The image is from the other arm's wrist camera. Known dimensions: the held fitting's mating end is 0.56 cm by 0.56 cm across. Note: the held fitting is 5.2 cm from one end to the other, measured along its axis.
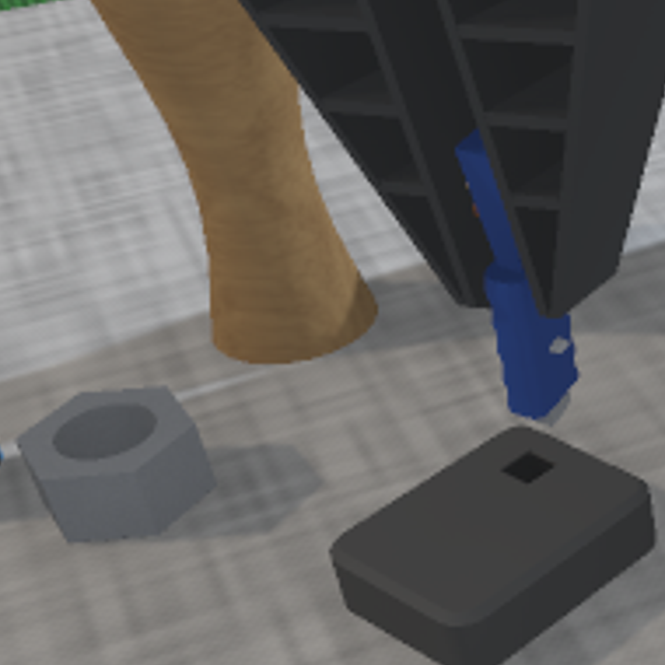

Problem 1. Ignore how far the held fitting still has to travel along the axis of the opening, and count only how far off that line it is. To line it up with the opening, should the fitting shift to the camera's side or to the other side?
the other side
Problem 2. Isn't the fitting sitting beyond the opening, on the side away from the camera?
No
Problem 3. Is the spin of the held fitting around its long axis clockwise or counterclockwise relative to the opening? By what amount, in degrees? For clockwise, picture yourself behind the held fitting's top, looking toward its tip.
Unclear from this view: probably between 4° counterclockwise and 46° counterclockwise. A closer look or another angle would help.
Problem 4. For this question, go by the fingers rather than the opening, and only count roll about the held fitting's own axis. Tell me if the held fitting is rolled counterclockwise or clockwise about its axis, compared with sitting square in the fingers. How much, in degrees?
Hard to tell from this view: probably between 14° clockwise and 28° counterclockwise. A closer look or another angle would help.
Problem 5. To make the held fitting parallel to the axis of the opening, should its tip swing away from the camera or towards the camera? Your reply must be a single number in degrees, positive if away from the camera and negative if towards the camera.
-7
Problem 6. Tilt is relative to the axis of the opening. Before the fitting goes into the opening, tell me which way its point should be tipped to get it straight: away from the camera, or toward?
Toward
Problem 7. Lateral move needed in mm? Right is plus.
-4.7 mm
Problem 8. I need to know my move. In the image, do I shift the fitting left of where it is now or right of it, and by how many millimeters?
Left of it, 4.7 mm
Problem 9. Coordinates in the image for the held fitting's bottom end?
(549, 419)
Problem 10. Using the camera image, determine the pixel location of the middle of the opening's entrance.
(528, 467)
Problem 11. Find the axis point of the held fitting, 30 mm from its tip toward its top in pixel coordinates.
(522, 267)
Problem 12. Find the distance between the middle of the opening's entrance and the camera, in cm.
28.1 cm
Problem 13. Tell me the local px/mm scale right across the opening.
6.2
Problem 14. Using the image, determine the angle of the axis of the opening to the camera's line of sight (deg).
55°
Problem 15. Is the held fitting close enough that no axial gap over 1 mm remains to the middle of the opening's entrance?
no
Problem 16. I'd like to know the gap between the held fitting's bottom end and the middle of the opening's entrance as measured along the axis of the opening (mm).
10.5 mm
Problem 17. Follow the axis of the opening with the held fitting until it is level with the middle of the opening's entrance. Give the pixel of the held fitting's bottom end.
(559, 471)
